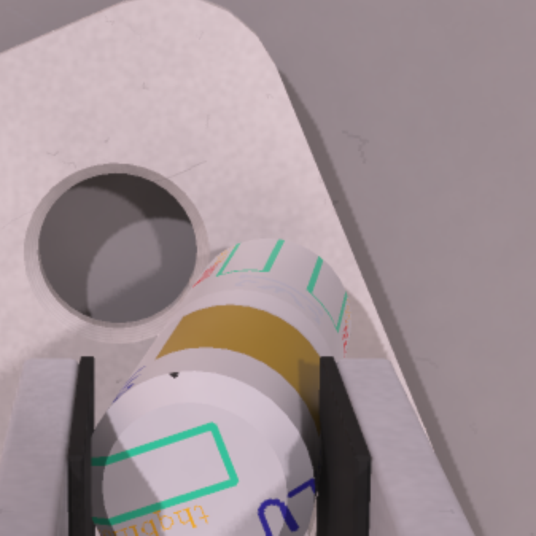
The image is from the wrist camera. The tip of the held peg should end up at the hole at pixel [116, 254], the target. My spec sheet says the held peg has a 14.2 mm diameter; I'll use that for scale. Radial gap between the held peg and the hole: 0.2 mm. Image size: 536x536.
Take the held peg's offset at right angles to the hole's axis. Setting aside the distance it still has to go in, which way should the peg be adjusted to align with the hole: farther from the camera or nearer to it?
Nearer

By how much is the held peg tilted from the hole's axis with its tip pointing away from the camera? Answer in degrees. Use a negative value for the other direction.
+2

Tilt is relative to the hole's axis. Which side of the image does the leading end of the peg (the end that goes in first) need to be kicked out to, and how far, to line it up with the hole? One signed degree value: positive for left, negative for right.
9°

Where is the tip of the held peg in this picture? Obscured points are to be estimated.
[271, 314]

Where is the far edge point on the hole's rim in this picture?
[116, 331]

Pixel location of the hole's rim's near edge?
[116, 175]

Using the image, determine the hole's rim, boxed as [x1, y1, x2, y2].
[36, 175, 197, 331]

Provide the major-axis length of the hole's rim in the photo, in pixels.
161 px

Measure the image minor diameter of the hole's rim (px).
155 px

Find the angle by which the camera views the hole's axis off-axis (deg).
15 degrees

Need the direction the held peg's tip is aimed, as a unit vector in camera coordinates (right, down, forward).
[0.18, -0.14, 0.97]

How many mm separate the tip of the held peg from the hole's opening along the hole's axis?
Unclear from nearly end-on: probably 0 to 14 mm. A side view would help.

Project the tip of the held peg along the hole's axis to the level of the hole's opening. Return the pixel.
[268, 300]

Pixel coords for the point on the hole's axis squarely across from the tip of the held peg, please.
[113, 267]
